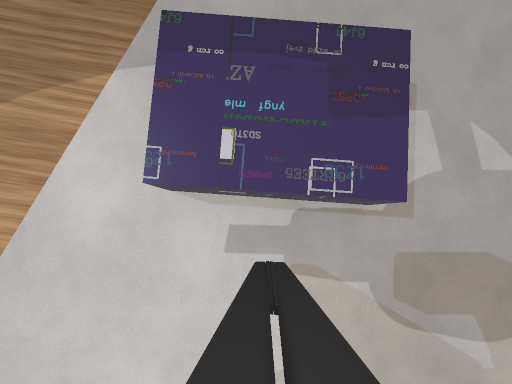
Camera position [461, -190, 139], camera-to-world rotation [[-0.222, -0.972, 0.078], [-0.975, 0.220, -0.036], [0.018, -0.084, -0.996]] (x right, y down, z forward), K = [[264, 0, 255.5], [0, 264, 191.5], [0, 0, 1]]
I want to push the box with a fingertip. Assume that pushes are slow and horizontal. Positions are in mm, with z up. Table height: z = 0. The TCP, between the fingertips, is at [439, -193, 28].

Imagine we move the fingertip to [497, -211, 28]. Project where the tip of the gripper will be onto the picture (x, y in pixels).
[280, 122]

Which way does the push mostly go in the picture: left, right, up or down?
up

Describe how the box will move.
It slides along with almost no turn.

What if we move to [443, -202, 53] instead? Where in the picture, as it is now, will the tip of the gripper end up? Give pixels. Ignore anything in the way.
[300, 262]

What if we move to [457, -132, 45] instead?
[91, 264]

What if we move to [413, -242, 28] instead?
[399, 301]

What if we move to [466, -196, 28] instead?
[261, 200]
